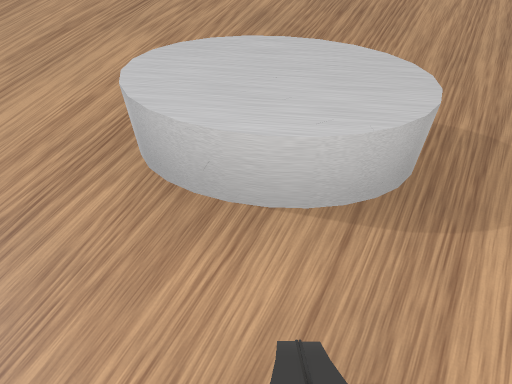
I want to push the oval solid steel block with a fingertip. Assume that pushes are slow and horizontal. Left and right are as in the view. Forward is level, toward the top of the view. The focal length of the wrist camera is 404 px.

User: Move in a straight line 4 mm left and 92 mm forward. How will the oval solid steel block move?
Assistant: It slides along with almost no turn.
